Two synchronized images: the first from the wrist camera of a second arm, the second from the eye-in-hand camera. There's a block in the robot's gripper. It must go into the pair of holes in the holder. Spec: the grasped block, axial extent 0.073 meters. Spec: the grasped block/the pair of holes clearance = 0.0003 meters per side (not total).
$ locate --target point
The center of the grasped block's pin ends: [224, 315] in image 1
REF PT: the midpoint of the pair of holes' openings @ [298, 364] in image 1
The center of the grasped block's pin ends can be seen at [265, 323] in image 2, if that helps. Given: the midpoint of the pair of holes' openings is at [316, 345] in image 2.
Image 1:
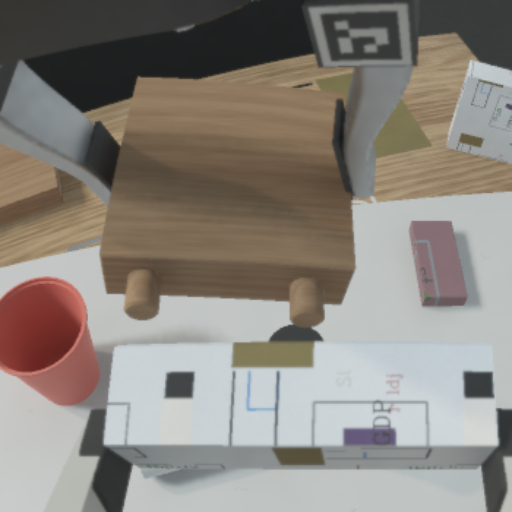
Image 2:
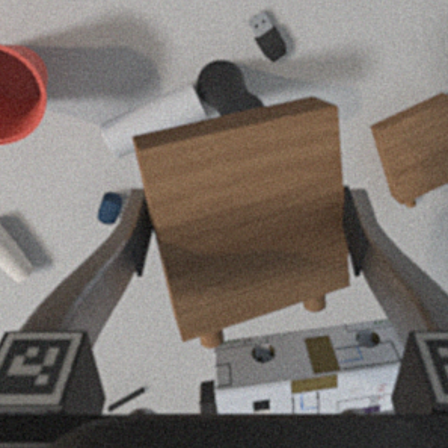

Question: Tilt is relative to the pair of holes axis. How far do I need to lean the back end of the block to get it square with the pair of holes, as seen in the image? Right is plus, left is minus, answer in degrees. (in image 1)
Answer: 2°

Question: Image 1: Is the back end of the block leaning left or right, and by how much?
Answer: Left, 2°

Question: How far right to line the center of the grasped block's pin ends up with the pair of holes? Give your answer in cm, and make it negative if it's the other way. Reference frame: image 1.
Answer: +1.71

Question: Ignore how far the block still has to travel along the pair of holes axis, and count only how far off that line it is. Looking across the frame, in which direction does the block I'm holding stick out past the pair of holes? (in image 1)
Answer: To the left.

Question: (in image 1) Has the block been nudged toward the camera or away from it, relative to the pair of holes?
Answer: Away from it

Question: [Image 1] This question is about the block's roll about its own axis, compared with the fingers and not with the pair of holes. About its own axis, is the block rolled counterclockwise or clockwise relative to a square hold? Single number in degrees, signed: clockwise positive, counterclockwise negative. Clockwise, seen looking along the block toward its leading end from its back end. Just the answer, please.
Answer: -19

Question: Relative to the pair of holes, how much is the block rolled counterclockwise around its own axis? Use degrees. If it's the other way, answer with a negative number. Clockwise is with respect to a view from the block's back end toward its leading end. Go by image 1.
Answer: +13

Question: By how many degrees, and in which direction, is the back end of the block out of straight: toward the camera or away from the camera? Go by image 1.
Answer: 7°, away from the camera
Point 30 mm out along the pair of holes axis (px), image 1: [303, 244]
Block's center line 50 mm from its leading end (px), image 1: [234, 158]
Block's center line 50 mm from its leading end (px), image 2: [245, 192]
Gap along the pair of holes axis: 1.25 cm
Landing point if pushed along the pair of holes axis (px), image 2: [267, 349]
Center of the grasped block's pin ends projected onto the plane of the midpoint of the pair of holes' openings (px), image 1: [220, 367]

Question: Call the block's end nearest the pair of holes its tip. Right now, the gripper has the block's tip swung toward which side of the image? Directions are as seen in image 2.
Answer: Right
